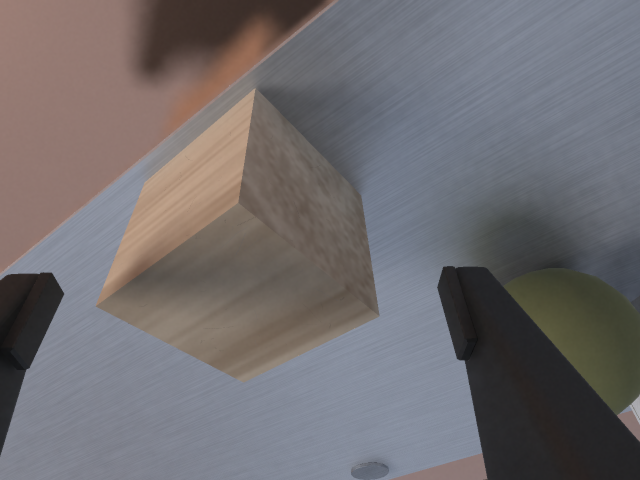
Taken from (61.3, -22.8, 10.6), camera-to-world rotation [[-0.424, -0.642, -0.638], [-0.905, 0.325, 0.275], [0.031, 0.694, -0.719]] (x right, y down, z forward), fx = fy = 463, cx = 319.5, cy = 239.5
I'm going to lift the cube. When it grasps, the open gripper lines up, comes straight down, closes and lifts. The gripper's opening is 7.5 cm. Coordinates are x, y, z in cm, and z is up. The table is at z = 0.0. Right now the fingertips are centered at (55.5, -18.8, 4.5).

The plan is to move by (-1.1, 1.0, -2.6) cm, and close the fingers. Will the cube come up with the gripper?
Yes

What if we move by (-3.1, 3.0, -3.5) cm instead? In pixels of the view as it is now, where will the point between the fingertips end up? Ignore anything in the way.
(228, 283)

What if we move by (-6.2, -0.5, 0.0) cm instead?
(382, 404)

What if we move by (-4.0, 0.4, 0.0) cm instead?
(319, 375)

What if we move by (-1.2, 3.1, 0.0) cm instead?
(163, 349)
